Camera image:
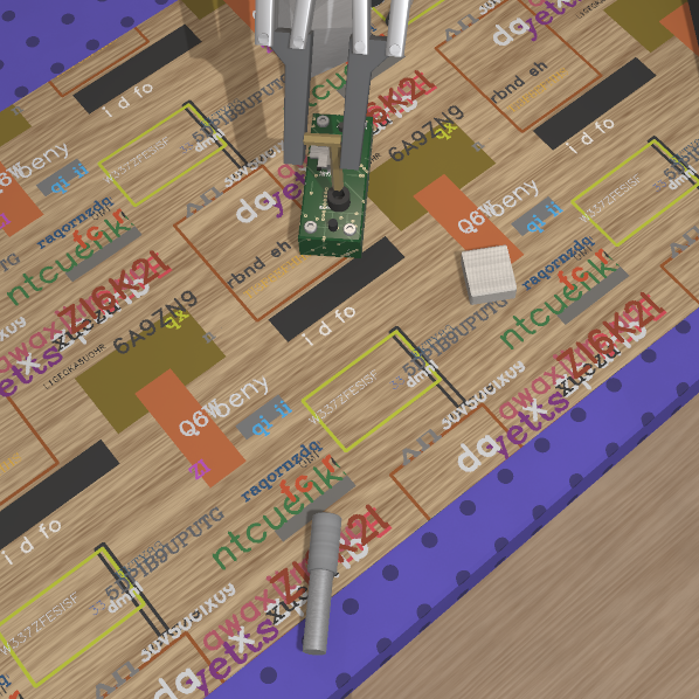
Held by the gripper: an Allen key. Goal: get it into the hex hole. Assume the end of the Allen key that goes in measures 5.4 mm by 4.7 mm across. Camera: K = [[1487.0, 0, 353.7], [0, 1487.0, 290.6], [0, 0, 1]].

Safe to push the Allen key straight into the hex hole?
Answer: Yes. It's lined up and straight, so guide it straight in.
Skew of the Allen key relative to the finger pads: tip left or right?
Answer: right
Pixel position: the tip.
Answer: [337, 186]
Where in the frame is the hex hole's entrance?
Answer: [338, 194]
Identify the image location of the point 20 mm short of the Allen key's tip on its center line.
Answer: [336, 163]
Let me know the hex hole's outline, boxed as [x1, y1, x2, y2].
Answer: [332, 189, 344, 199]
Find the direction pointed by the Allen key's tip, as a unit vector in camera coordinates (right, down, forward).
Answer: [0.02, 0.46, 0.89]
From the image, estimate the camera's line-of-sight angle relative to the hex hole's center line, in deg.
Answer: 31.3
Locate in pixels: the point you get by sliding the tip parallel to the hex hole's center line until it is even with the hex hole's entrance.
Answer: [338, 194]
